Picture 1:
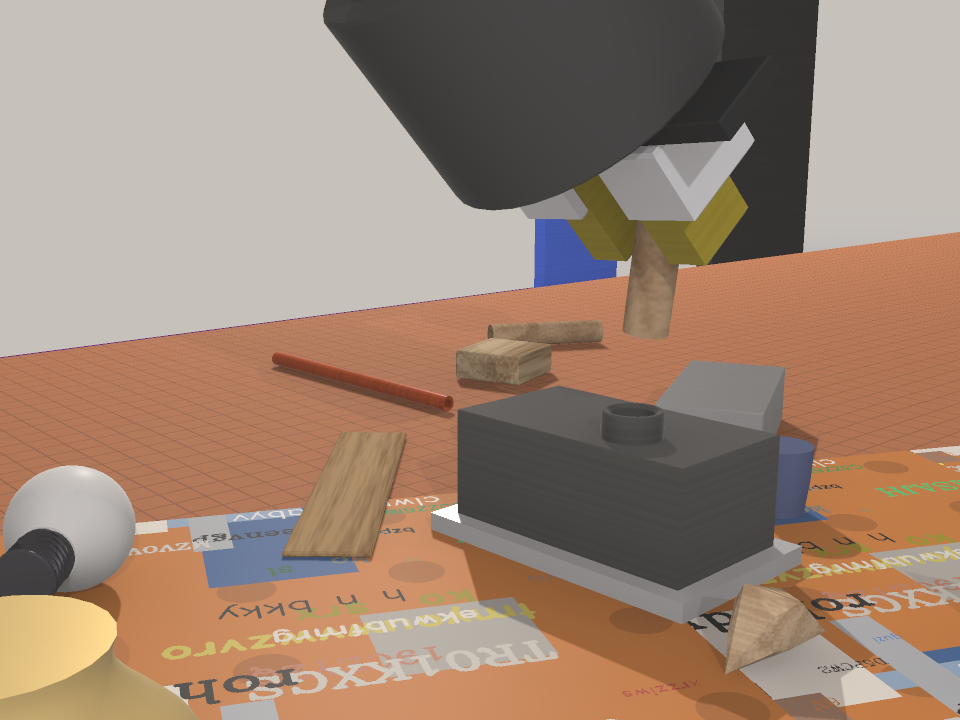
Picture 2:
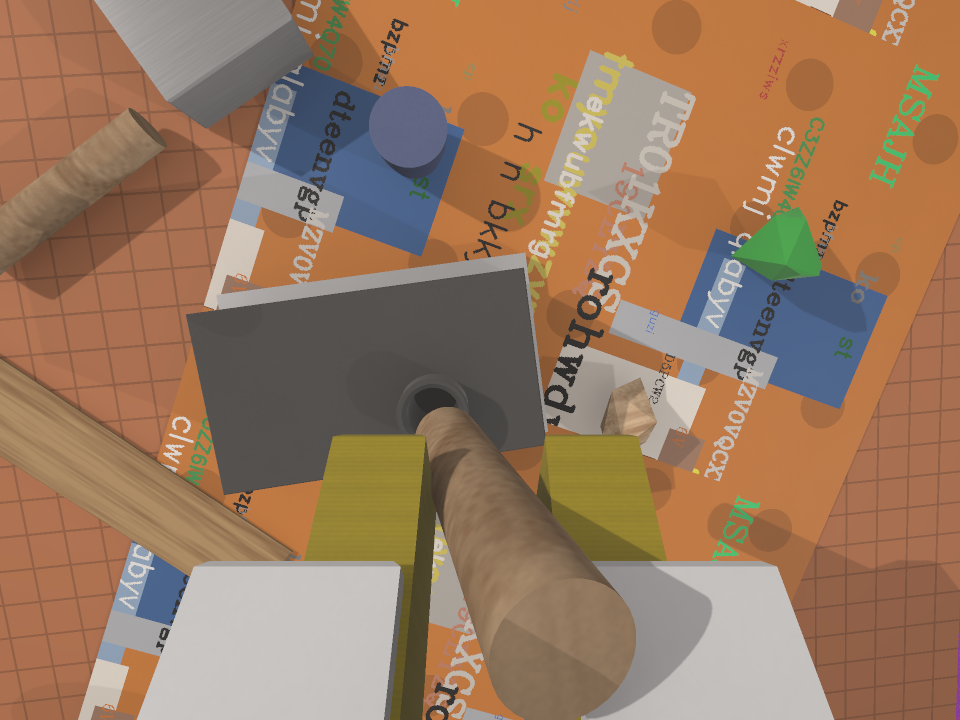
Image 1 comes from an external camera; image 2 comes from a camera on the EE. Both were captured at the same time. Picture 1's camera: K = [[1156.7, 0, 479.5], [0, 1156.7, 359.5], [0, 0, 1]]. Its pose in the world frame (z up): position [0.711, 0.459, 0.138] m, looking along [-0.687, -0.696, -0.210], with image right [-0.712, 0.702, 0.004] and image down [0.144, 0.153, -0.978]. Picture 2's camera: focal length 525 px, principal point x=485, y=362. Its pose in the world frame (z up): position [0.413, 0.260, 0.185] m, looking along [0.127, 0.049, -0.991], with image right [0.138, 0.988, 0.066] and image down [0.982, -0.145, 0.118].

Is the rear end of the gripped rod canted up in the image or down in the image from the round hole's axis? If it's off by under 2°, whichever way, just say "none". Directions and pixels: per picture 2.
none
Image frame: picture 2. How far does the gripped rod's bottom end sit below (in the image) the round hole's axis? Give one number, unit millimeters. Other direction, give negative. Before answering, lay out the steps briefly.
Tip at x=446, y=437, round hole at x=433, y=414
Gap along the axis ≈ 24.4 mm
Pushed straight in, it lands at x=447, y=413
Its miss has a component of 1.2 px up in the image
Scale that way ≈ 3.77 px/mm
Offset = 1.2 / 3.77 = 0.3 mm
So: -0.3
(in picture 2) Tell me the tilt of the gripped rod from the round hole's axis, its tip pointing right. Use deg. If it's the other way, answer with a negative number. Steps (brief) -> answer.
Tip at x=446, y=437
50 mm back along its center line: x=507, y=548
If it were straight, that would be at x=444, y=546
The difference has a component of 63.7 px right
At about 8.26 px/mm, that's 63.7 / 8.26 = 7.7 mm
Its rear end leans asin(7.7 / 50) = 9° that way, so its tip points left
So: -9
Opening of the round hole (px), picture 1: x=632, y=409
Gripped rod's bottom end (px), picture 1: x=645, y=331
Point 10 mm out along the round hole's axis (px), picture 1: x=634, y=377
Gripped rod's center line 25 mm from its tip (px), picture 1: x=656, y=249
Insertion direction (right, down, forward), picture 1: [0.00, 0.98, 0.21]
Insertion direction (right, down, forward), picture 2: [-0.07, -0.12, 0.99]
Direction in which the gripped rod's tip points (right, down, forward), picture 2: [-0.22, -0.13, 0.97]
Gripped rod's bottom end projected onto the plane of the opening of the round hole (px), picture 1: x=642, y=412
